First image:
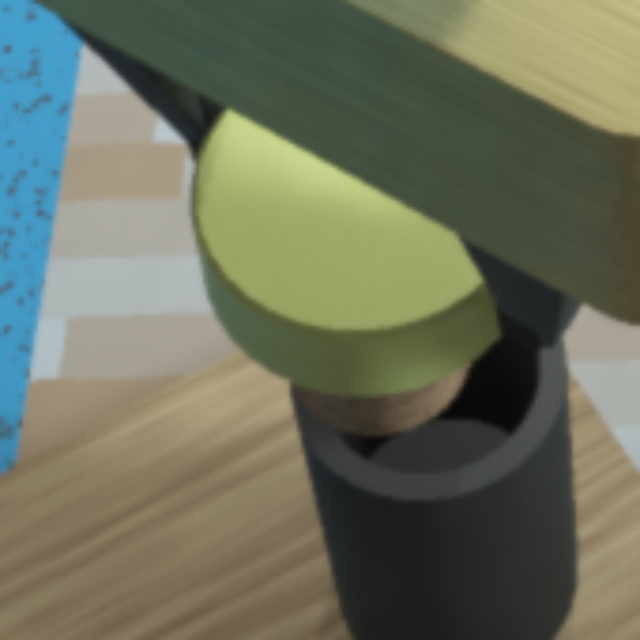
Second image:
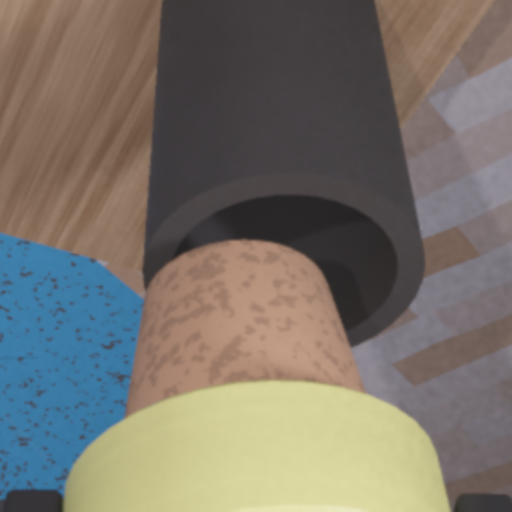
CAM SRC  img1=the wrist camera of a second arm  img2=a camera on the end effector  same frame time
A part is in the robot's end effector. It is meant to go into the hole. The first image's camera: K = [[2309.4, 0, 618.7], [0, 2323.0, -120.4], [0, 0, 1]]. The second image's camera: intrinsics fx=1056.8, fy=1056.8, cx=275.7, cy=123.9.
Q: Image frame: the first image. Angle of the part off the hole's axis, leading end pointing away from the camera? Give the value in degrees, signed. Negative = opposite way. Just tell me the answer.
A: 2

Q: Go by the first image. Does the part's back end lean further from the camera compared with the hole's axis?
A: No

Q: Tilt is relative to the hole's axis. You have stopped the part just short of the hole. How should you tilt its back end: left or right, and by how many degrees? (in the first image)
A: Left, 2°

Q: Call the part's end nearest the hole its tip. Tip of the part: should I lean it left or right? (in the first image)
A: Right.

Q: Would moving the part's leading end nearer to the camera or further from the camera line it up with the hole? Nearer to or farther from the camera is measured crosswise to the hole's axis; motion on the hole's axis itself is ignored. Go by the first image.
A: Nearer

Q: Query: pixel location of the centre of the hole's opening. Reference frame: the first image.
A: [428, 371]

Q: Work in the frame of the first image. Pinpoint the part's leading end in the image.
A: [378, 351]

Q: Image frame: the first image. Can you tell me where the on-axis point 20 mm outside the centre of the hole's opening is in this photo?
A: [418, 298]

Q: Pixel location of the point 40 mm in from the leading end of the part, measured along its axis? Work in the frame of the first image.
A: [365, 204]

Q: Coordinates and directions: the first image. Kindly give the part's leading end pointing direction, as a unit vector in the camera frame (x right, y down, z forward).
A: [-0.04, 0.64, 0.76]

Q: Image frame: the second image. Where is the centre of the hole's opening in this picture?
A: [284, 275]

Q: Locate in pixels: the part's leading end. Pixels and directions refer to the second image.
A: [236, 304]

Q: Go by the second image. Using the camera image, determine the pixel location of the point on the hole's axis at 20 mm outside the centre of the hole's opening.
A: [291, 392]

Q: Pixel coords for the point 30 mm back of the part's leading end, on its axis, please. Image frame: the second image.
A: [253, 494]

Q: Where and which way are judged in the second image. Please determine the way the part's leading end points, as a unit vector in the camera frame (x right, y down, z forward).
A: [-0.10, -0.65, 0.75]

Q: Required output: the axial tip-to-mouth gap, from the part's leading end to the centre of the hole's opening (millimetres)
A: 2.9 mm

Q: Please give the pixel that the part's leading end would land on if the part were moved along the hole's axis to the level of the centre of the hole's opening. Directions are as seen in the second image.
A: [236, 288]

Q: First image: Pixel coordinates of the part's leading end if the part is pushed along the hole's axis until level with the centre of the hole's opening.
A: [380, 361]
